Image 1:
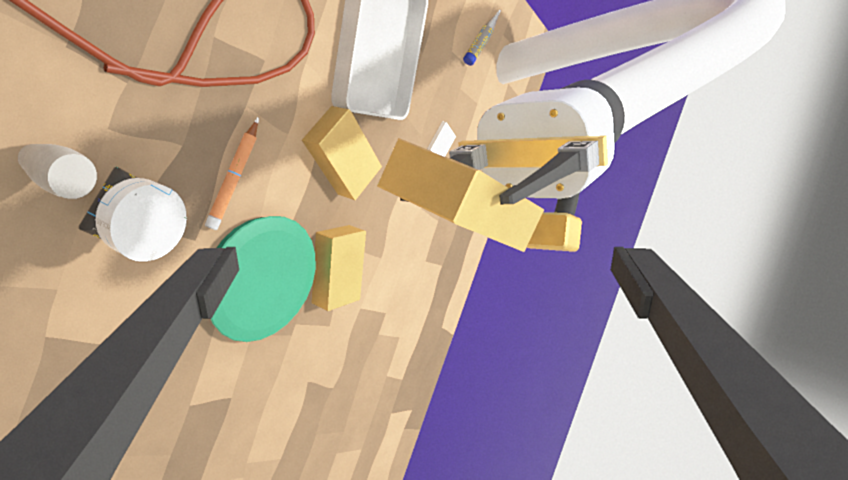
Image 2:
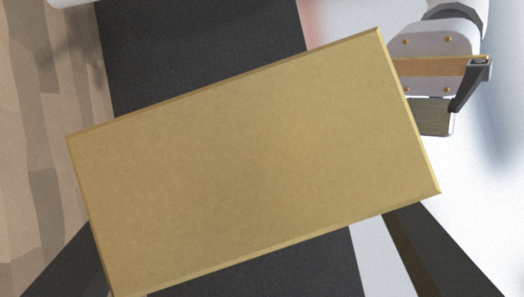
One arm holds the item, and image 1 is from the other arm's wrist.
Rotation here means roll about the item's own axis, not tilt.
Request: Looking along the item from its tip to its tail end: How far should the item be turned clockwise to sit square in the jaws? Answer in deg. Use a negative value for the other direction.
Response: -19
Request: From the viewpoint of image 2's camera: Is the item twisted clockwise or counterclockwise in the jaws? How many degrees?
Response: Counterclockwise, 19°
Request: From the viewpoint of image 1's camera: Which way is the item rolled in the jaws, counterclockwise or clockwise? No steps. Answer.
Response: Clockwise
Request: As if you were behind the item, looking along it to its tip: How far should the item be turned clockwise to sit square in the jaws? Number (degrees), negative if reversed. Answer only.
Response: 19
